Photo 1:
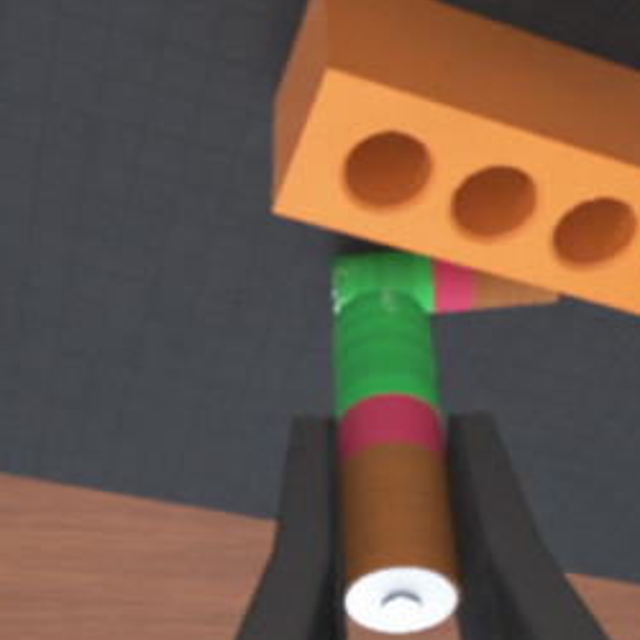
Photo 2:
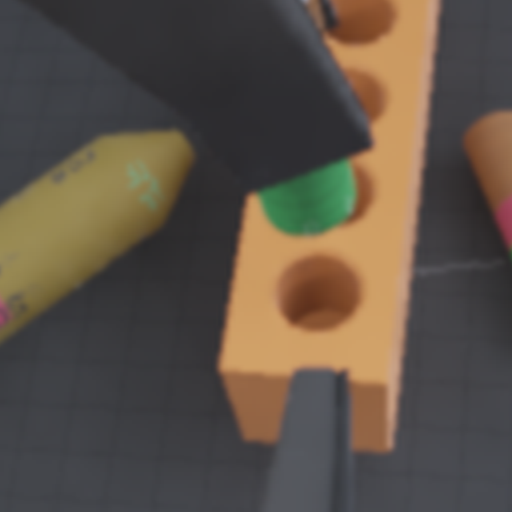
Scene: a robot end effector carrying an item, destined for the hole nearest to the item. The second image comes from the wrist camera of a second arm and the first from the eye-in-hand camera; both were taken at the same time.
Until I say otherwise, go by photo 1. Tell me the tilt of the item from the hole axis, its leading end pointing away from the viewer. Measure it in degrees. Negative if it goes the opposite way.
+3

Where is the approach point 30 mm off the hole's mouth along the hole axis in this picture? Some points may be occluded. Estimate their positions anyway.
(399, 290)

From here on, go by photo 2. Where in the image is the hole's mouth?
(317, 290)

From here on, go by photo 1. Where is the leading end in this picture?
(380, 325)

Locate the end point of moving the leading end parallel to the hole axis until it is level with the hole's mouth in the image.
(369, 176)

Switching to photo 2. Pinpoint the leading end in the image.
(307, 197)

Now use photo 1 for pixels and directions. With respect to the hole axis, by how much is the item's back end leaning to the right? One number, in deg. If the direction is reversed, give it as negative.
0

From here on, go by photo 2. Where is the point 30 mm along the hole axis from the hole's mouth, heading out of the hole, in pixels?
(304, 204)

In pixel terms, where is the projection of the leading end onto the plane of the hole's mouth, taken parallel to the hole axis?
(323, 305)

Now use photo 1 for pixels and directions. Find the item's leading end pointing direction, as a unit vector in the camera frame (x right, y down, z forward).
[0.00, -0.76, 0.65]

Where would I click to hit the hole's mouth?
(388, 173)

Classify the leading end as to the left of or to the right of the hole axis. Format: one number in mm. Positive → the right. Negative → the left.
-3.3

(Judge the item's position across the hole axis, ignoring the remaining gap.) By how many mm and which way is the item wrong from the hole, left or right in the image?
3.3 mm left

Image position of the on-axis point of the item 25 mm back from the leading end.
(389, 446)
